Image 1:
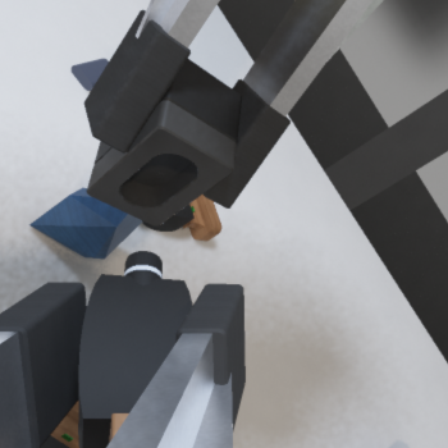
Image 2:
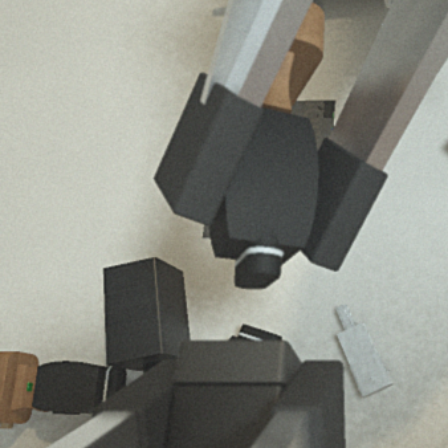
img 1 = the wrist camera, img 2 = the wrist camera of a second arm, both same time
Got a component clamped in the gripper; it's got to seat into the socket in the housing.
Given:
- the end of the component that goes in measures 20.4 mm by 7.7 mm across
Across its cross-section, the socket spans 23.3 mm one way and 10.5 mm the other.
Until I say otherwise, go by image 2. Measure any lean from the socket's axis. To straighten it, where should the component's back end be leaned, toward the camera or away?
It should be leaned away from the camera.

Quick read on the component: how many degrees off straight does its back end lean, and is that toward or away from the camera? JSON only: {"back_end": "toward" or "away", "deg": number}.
{"back_end": "toward", "deg": 12}

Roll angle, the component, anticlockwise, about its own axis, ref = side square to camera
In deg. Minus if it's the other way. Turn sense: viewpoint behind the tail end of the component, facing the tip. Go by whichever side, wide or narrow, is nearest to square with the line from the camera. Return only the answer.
12

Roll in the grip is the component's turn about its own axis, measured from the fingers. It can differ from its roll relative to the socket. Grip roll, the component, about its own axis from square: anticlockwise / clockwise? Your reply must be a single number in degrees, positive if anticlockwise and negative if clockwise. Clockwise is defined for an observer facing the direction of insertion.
-16

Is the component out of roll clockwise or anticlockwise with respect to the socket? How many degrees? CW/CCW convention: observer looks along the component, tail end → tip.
28° anticlockwise

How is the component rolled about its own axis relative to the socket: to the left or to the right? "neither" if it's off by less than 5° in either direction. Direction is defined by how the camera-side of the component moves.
right

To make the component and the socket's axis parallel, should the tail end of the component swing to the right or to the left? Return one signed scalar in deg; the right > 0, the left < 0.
3

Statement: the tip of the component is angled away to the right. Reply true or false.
true

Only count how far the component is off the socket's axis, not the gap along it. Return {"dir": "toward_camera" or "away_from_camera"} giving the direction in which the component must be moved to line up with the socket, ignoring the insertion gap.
{"dir": "toward_camera"}

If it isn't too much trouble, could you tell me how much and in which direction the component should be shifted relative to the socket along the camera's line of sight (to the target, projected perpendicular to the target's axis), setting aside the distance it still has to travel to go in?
7.1 mm toward the camera
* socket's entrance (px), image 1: [157, 182]
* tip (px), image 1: [141, 279]
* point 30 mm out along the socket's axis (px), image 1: [135, 299]
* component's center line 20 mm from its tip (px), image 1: [136, 358]
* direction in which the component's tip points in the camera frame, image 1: [-0.14, -0.75, 0.64]
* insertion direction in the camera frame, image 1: [0.01, -0.85, 0.53]
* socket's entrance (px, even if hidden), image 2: [256, 365]
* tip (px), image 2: [256, 281]
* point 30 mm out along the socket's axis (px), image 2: [270, 235]
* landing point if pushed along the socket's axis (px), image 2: [246, 373]
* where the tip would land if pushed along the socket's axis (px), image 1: [157, 201]
